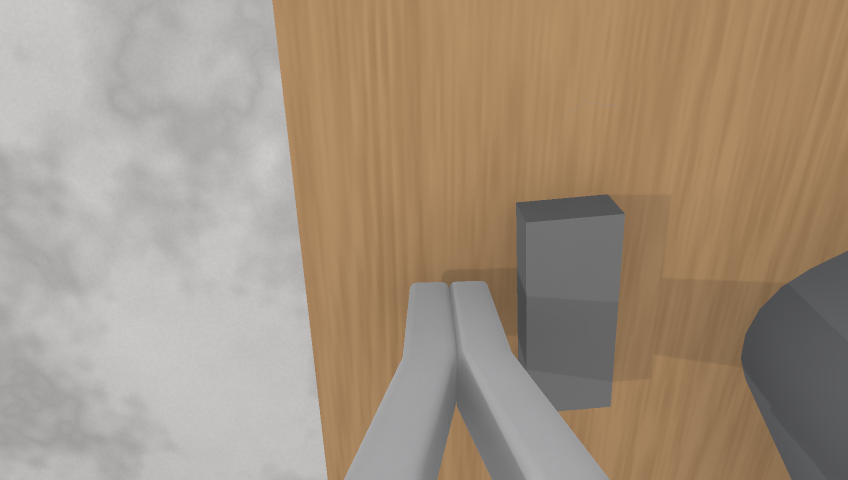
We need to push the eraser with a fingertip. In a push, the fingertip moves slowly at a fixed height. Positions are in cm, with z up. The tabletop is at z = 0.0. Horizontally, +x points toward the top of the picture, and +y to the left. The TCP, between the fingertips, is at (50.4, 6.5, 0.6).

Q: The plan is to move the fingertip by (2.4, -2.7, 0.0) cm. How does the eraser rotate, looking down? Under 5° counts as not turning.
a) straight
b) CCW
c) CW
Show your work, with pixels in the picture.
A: The push goes from (448, 311) to (563, 222).
In the picture, it goes mostly right.
The center of mass is at (565, 309).
The push's line passes above the center of mass.
Pushing right, above the center of mass, turns it clockwise.
Answer: c

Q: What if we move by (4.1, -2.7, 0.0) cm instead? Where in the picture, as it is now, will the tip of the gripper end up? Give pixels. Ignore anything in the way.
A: (574, 150)

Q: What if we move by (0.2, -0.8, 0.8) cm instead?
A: (484, 322)

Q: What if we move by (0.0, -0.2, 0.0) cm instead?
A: (455, 311)
